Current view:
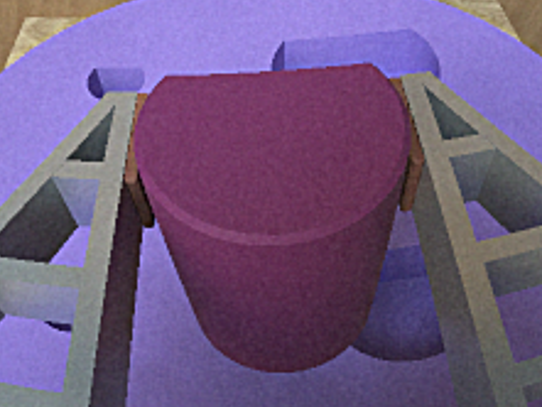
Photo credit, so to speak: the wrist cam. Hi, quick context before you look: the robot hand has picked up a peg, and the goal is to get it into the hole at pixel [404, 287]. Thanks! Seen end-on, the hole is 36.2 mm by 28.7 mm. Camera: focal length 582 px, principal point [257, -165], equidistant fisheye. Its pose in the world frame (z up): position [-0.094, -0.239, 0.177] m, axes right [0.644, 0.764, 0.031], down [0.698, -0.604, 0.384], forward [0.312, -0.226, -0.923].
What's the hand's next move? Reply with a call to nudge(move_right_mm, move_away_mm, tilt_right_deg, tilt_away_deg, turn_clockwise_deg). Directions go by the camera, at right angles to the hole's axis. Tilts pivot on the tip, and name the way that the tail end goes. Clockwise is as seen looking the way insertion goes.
nudge(24.5, 9.1, 0, 0, 0)

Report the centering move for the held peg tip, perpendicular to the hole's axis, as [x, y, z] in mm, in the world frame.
[15.6, 20.8, -2.4]

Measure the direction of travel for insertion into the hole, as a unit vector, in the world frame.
[0.80, -0.60, 0.00]

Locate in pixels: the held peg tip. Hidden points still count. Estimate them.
[282, 296]

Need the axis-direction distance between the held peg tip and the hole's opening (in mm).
9.1 mm

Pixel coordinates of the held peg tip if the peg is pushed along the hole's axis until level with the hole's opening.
[283, 311]
